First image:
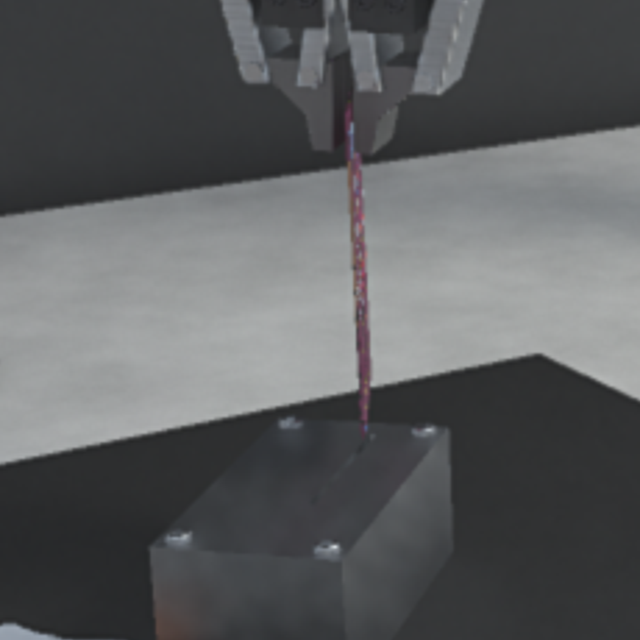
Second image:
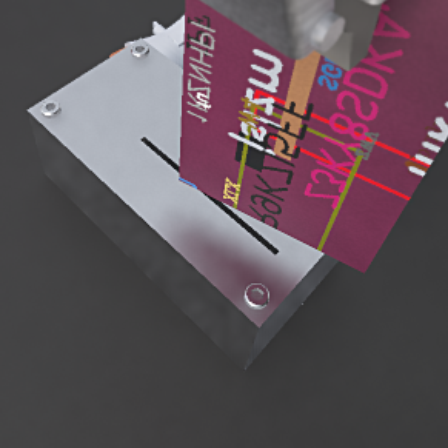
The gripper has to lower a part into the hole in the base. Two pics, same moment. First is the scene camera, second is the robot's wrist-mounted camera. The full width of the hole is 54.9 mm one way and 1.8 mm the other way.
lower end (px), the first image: (366, 405)
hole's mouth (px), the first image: (343, 468)
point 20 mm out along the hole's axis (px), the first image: (339, 396)
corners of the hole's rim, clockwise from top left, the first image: (369, 434), (375, 435), (315, 504), (308, 504)
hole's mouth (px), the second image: (205, 191)
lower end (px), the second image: (267, 223)
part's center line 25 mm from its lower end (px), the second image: (282, 171)
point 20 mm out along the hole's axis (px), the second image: (209, 152)
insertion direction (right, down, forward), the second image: [-0.06, 0.66, 0.75]
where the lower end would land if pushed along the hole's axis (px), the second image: (262, 241)
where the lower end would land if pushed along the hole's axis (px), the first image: (368, 440)
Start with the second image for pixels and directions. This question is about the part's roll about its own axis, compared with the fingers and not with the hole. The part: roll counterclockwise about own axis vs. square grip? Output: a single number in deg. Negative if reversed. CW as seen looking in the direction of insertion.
16
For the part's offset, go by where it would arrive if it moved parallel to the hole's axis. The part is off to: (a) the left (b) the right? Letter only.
b
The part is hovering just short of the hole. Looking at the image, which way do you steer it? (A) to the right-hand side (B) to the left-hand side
B
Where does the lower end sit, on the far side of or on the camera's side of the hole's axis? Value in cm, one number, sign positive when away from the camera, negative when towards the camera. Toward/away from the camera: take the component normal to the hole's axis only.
-1.22
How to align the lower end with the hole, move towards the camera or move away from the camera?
away
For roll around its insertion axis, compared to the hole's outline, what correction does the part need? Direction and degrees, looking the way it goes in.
Clockwise 15°
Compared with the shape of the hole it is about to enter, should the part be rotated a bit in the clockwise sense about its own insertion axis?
Yes
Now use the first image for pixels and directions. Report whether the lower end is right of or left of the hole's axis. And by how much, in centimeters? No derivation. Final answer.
0.72 cm right
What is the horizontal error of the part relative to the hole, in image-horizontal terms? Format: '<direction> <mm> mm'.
right 7.2 mm
